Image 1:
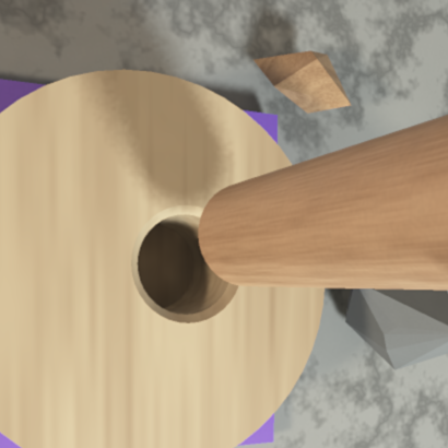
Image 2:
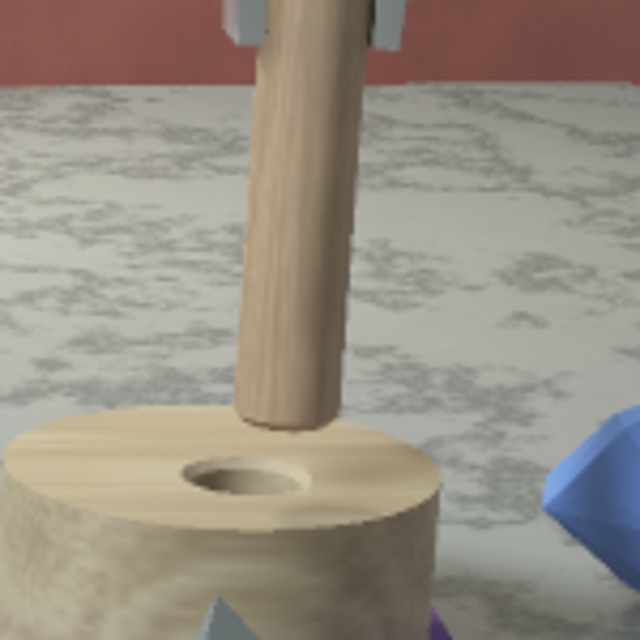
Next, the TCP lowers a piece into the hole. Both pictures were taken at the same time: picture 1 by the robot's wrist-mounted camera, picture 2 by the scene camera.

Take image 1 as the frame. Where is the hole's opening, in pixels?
(188, 264)
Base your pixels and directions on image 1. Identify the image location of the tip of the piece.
(242, 235)
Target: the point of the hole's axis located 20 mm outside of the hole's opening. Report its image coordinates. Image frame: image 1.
(220, 262)
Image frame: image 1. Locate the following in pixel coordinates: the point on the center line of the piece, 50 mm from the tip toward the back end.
(372, 216)
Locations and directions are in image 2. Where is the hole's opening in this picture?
(246, 476)
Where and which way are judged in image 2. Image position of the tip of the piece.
(286, 419)
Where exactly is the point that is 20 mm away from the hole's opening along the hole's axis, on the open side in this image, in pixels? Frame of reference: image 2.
(253, 386)
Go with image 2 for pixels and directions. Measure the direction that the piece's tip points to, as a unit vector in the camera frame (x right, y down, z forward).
[-0.09, 0.99, 0.15]
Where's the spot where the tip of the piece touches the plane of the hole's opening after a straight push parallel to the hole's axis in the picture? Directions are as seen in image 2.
(281, 486)
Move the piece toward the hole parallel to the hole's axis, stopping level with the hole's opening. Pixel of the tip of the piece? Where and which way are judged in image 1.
(217, 239)
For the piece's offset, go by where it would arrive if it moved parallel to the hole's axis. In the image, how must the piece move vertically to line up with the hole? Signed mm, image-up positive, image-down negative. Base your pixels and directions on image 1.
-5.3 mm
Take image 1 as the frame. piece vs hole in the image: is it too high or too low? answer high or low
high
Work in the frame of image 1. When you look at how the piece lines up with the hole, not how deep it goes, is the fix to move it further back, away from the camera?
No
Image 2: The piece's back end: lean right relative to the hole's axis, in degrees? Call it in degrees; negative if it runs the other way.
0
